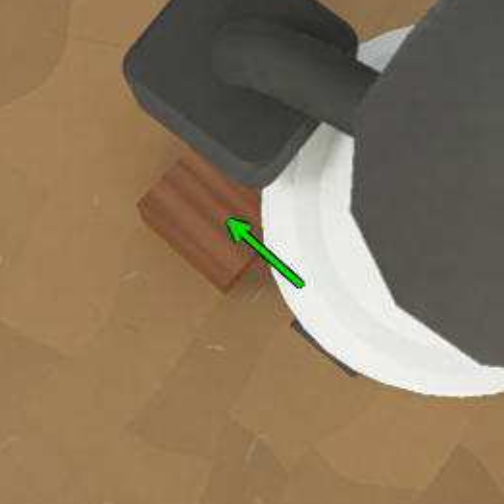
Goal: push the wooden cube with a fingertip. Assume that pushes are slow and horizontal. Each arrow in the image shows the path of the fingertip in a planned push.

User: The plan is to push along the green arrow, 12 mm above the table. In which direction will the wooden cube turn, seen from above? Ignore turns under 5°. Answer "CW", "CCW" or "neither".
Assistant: neither
